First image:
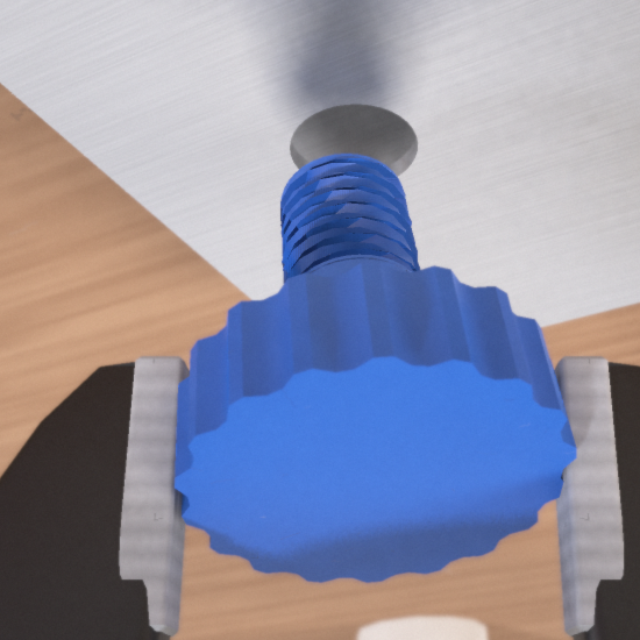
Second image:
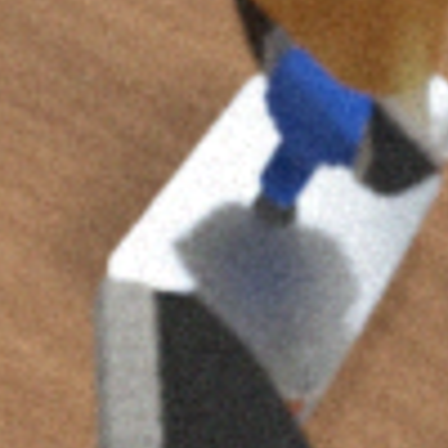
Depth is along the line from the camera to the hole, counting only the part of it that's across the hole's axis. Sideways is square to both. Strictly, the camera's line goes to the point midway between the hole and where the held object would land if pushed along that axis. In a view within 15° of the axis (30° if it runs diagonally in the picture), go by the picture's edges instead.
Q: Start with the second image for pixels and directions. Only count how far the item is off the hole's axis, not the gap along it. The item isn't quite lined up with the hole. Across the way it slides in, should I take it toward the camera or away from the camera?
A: toward
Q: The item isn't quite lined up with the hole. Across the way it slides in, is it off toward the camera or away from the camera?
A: away
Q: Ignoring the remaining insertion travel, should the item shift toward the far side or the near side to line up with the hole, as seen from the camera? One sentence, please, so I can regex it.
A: It should shift toward the near side.
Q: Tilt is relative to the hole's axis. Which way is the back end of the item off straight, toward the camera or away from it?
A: Away from the camera, by 8°.
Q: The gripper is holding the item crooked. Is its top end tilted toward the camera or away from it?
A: away
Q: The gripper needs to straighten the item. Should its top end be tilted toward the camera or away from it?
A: toward
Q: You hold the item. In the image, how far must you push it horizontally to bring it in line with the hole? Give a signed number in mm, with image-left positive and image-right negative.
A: -1.4 mm
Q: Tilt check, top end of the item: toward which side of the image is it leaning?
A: Right
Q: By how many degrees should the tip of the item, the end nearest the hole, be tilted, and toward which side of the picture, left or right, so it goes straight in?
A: 11° to the right
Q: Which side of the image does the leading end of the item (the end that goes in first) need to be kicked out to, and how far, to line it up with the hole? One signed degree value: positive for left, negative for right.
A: -11°
